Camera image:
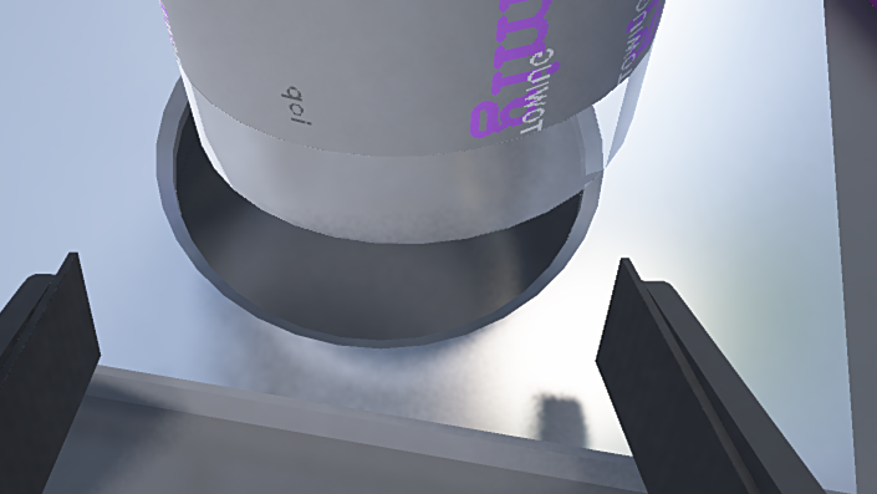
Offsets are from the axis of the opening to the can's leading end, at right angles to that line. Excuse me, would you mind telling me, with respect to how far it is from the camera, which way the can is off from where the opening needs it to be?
Too near the camera

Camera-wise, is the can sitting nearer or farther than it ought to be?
nearer

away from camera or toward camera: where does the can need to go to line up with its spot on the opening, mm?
away from camera, 0.8 mm

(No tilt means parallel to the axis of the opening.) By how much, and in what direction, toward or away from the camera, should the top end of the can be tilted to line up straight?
13° toward the camera

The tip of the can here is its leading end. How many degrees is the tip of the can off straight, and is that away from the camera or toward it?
13°, toward the camera

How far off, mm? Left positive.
-4.0 mm

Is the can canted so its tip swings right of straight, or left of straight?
Right

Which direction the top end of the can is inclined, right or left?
It is inclined to the left.

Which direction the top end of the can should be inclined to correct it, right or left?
It should be inclined to the right.
